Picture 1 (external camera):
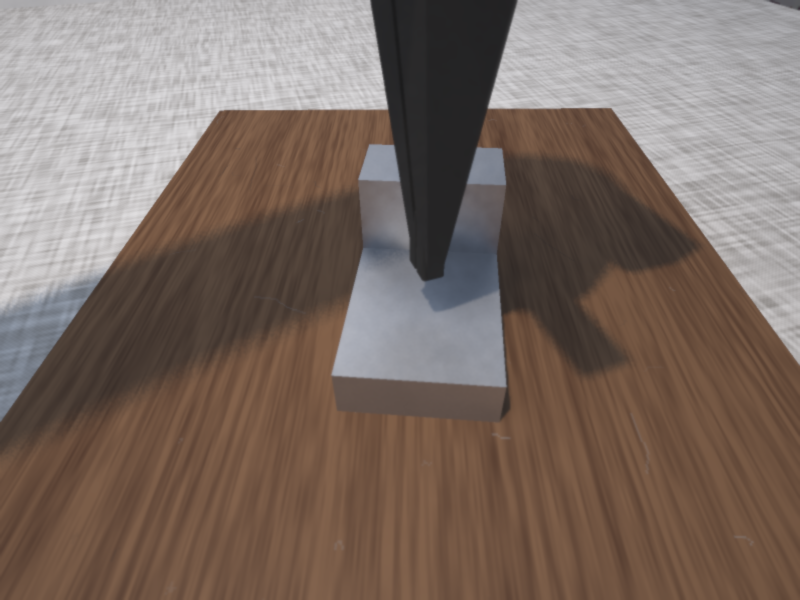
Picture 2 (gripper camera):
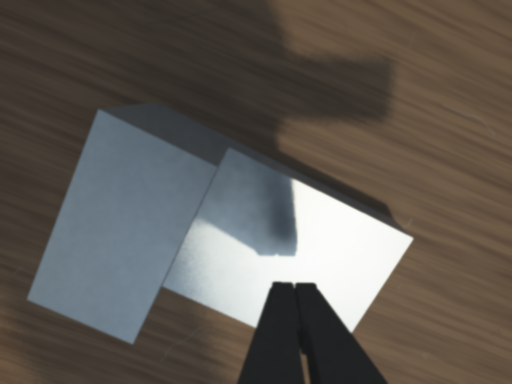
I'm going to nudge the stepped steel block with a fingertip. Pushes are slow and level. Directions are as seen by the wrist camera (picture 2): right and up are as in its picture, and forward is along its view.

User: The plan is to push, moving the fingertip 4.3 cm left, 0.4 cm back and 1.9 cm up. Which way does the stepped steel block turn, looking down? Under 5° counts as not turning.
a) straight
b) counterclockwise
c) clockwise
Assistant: a

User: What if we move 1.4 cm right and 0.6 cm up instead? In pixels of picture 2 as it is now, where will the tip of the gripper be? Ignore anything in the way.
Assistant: (342, 271)

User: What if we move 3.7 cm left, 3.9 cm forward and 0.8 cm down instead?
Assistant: (185, 285)
